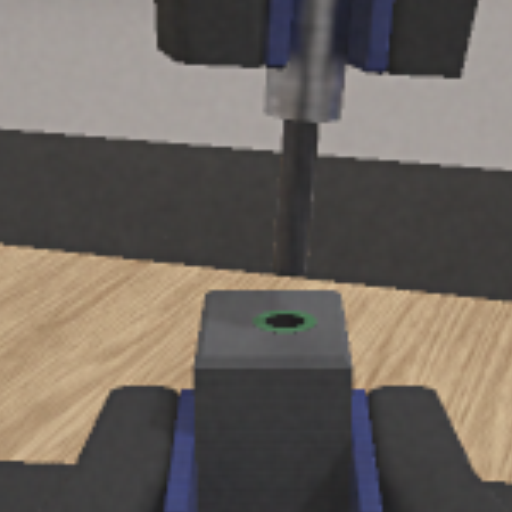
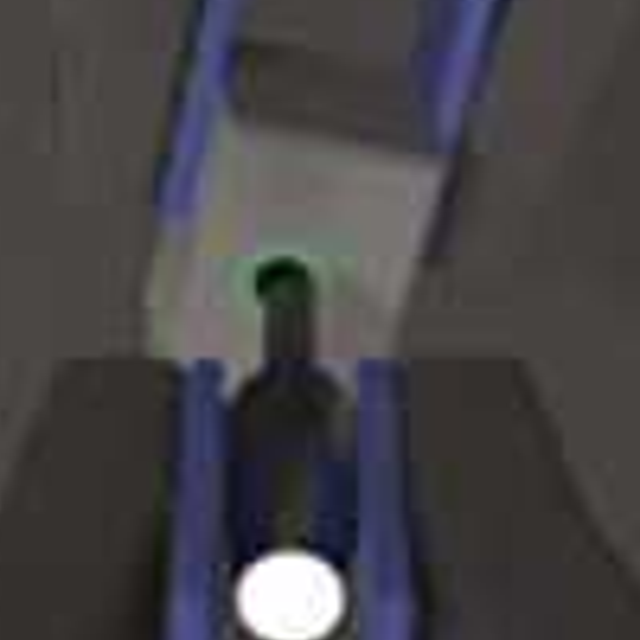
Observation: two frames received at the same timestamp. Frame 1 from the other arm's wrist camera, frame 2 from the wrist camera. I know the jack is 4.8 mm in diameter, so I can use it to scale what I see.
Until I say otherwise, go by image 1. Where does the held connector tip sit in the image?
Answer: (288, 273)

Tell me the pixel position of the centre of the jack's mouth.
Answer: (284, 321)

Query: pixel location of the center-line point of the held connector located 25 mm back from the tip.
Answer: (307, 50)

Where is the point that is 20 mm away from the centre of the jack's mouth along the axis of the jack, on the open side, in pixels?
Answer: (285, 153)

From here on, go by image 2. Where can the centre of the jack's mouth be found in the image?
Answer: (282, 285)

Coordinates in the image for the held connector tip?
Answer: (290, 298)

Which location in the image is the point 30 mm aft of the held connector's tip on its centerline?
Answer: (290, 511)

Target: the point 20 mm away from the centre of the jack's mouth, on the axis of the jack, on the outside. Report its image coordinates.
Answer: (306, 404)

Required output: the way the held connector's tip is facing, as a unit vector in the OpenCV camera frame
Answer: [0.01, -0.43, 0.90]

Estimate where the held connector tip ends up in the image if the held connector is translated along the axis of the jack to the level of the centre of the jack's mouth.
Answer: (283, 262)

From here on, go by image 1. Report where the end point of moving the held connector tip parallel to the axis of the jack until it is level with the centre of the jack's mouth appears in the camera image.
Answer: (288, 326)

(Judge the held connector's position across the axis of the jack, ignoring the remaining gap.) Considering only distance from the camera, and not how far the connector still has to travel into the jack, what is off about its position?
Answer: It is too close to the camera

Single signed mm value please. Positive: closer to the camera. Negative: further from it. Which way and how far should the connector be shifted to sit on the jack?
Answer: -2

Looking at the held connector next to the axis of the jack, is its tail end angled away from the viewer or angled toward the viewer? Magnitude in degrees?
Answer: away, 3 degrees

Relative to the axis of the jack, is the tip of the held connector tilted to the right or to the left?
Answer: left

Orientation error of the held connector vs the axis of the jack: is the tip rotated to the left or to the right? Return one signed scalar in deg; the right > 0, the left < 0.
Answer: -4
